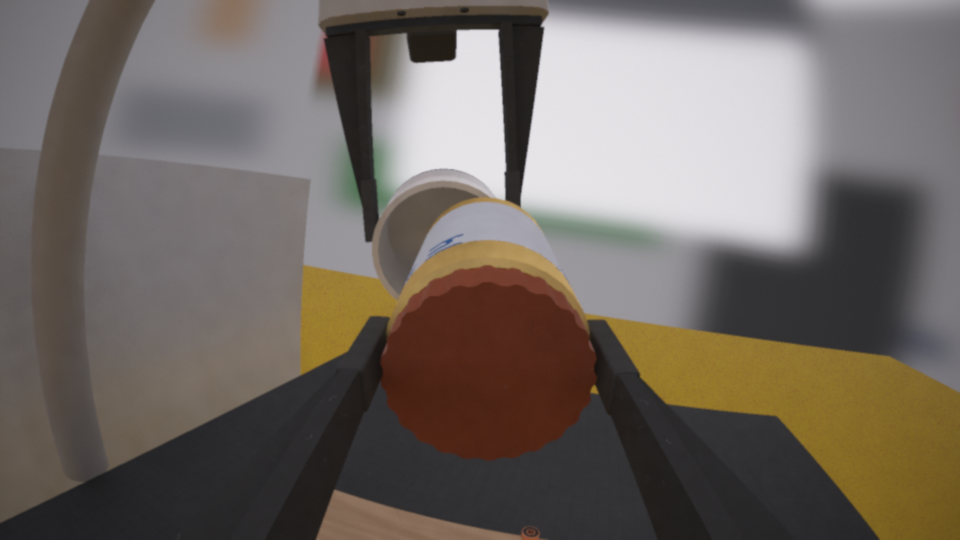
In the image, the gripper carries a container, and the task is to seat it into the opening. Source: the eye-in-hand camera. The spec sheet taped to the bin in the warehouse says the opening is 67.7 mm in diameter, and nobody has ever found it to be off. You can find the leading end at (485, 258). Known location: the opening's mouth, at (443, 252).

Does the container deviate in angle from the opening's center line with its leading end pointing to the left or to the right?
Right
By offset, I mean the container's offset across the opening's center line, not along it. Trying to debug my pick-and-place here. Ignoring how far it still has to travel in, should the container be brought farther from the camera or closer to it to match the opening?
Closer
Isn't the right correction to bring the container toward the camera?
Yes
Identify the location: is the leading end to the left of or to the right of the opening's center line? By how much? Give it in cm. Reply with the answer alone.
Right, 2.0 cm
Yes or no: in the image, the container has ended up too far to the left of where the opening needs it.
No
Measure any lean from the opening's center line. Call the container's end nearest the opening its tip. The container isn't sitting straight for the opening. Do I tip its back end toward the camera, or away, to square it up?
Away
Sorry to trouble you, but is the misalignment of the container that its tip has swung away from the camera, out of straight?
Yes
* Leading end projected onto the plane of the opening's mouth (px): (483, 253)
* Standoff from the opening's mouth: 0.8 cm
